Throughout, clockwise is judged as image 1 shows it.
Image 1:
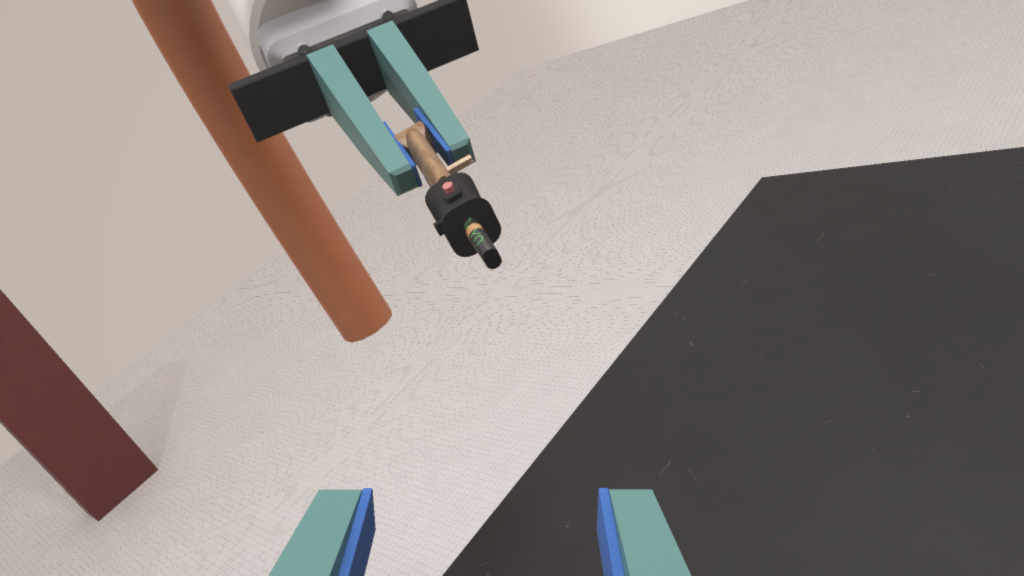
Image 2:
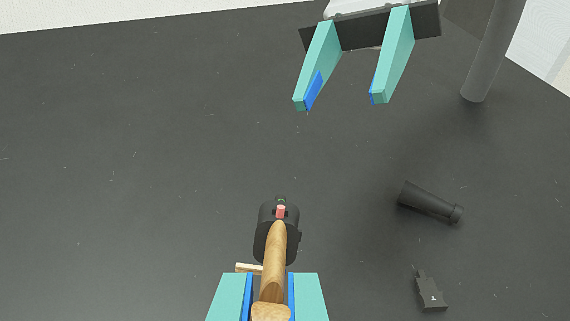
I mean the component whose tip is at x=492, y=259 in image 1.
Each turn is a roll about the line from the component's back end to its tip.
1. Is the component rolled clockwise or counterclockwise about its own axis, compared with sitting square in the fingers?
Counterclockwise
